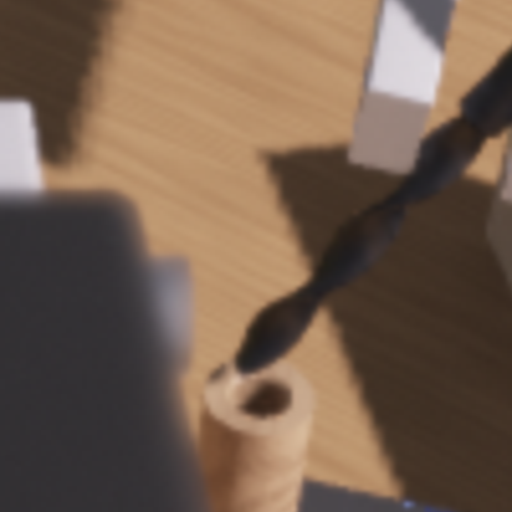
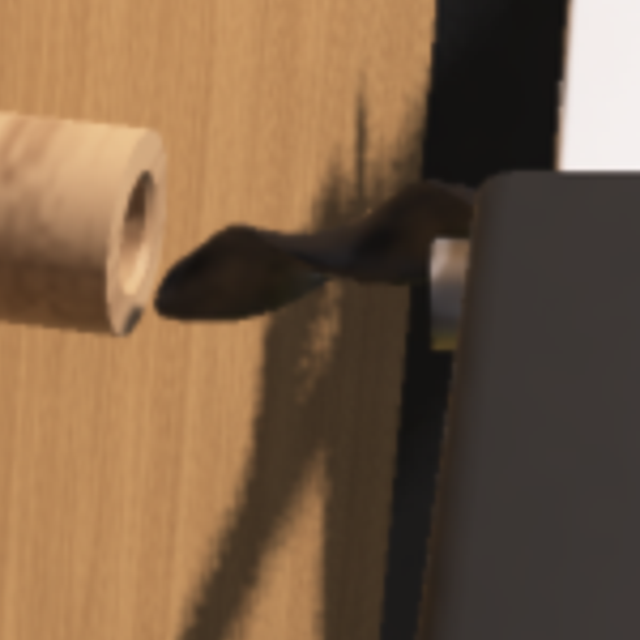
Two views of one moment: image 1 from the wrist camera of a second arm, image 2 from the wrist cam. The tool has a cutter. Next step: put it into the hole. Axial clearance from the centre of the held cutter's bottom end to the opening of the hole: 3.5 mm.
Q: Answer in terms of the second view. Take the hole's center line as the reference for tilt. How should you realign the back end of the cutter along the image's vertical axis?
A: Tilt it down
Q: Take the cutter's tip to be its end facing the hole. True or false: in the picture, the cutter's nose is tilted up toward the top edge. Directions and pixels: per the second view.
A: False
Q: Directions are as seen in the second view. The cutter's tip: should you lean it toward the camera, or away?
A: toward
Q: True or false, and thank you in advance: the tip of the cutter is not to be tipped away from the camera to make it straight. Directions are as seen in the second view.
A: True
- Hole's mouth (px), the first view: [259, 394]
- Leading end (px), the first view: [242, 364]
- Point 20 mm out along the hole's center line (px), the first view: [275, 286]
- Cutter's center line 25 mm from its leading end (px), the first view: [364, 238]
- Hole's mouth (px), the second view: [138, 232]
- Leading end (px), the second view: [180, 284]
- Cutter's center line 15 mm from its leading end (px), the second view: [337, 250]
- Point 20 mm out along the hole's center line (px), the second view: [412, 265]
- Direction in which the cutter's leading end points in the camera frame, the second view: [-0.81, 0.25, 0.54]
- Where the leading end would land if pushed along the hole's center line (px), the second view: [133, 279]
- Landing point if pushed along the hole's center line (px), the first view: [240, 382]
